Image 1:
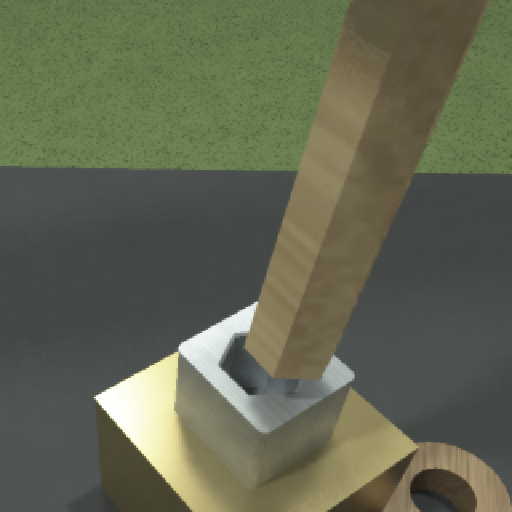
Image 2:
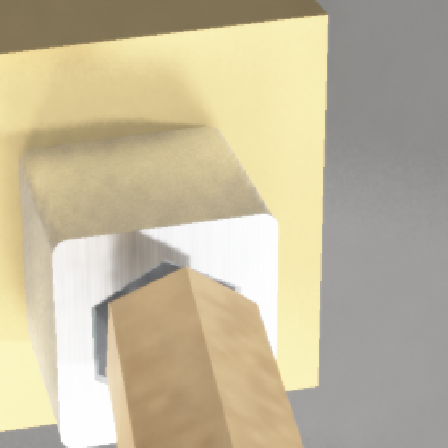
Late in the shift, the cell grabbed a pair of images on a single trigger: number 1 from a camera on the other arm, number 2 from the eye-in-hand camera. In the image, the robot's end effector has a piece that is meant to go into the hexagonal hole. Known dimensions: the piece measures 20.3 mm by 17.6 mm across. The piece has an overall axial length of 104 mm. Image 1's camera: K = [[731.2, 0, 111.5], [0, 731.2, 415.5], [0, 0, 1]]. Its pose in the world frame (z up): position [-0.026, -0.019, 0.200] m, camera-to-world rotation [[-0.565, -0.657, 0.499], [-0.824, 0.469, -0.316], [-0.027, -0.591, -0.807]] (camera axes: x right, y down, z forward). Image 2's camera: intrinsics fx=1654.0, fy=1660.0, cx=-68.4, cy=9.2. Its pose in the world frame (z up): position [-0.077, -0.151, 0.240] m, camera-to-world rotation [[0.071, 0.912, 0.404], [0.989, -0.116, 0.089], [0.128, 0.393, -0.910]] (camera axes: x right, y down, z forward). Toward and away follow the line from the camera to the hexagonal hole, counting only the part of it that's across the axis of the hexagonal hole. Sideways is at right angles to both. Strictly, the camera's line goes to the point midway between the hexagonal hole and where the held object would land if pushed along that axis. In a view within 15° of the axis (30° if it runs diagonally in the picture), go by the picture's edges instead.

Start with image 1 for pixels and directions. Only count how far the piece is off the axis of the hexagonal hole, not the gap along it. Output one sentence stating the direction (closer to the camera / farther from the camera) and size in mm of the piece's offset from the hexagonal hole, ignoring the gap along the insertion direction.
The piece is 3.0 mm closer to the camera.
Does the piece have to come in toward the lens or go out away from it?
out
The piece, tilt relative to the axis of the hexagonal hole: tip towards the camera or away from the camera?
Towards
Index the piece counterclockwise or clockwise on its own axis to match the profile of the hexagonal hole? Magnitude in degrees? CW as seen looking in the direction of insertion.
Counterclockwise, 4°
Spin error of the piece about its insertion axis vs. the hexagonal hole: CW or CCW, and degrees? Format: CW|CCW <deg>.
CW 4
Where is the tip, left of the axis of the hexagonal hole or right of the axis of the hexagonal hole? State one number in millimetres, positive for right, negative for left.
4.7
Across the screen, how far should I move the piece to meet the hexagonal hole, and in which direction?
4.7 mm to the left
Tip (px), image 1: x=289, y=349
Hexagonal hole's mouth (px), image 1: x=264, y=361
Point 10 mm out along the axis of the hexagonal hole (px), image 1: x=271, y=332
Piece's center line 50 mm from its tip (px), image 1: x=370, y=135
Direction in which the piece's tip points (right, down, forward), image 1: [-0.08, 0.64, 0.76]
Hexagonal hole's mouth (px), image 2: x=167, y=334
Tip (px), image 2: x=180, y=338
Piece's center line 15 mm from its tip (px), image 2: x=199, y=417
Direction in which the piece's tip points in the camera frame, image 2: [0.00, -0.40, 0.92]
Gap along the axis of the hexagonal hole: 8.9 mm
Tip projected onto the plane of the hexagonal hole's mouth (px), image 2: x=162, y=297
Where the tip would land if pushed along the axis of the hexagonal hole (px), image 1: x=283, y=375
